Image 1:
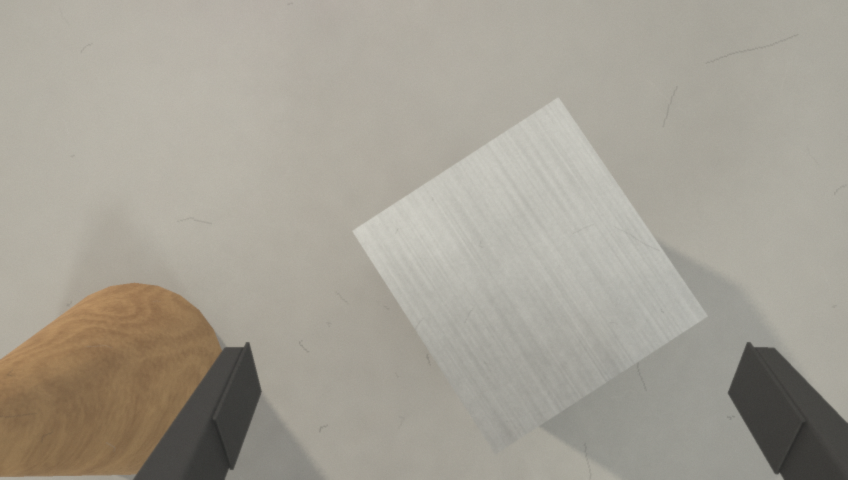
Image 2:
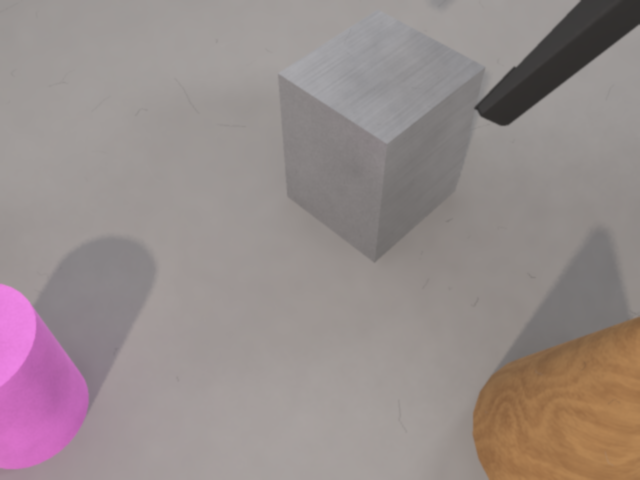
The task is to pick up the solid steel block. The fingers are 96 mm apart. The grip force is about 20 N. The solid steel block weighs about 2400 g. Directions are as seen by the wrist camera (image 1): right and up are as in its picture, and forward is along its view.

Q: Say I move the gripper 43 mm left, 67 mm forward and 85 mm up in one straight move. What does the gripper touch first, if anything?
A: The solid steel block

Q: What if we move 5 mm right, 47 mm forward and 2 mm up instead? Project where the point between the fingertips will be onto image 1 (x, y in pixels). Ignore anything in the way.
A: (490, 323)

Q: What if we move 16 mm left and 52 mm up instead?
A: (415, 108)
